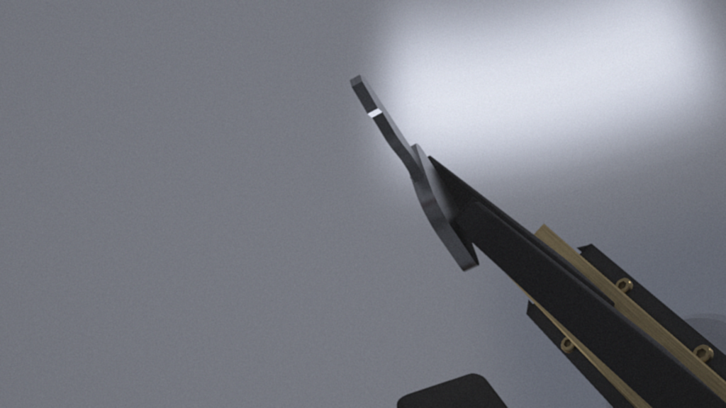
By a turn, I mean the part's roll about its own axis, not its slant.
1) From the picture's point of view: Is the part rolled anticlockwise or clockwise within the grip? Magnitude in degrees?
Clockwise, 16 deg
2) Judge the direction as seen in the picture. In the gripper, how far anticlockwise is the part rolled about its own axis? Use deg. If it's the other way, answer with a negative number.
-16
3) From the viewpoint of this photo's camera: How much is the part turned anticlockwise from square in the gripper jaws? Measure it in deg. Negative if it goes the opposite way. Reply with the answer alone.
-16
